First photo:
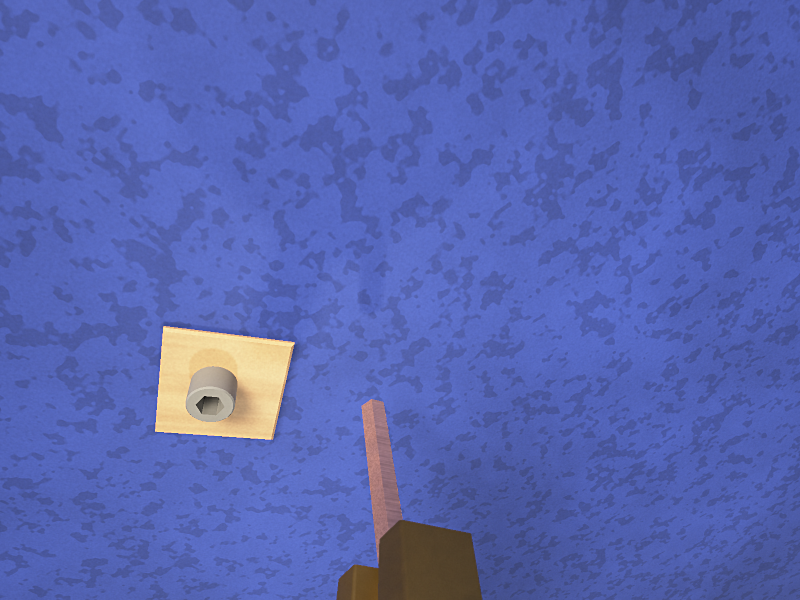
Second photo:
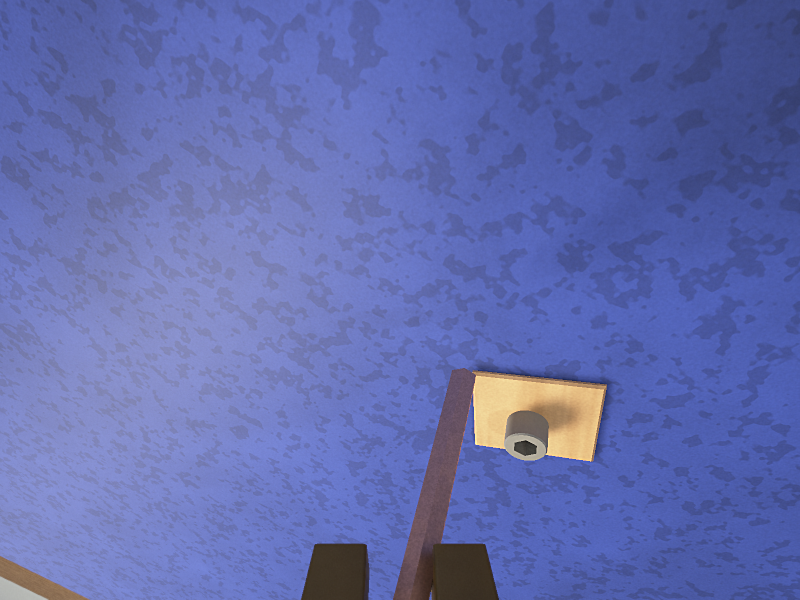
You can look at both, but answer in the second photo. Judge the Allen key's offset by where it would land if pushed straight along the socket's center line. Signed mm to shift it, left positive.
-17.6 mm
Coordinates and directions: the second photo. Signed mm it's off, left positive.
17.6 mm
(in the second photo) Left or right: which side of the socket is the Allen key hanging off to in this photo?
left
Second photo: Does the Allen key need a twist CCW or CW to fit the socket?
It needs a 7° twist CCW.
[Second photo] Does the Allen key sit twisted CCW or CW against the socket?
It sits twisted 7° CW.
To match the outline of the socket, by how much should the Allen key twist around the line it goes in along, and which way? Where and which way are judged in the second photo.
Anticlockwise, 7°.
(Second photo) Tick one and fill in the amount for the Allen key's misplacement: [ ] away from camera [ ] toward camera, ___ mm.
Toward camera, 36.4 mm
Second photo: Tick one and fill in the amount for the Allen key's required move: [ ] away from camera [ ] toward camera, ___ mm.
Away from camera, 36.4 mm
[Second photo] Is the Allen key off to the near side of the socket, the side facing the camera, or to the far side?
near
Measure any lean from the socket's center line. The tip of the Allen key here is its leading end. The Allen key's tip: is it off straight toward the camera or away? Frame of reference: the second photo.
Toward, by 3°.
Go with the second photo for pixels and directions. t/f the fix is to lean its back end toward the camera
true
